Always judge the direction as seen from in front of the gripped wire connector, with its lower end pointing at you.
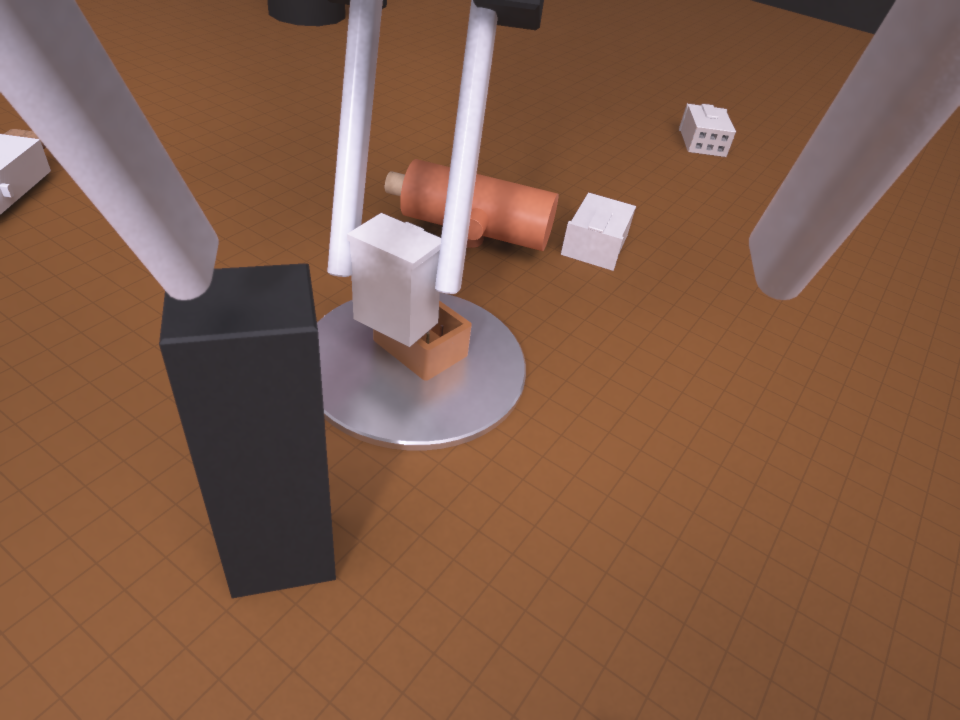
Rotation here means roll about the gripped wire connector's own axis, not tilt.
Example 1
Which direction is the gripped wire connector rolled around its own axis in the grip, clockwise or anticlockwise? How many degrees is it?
anticlockwise, 24°
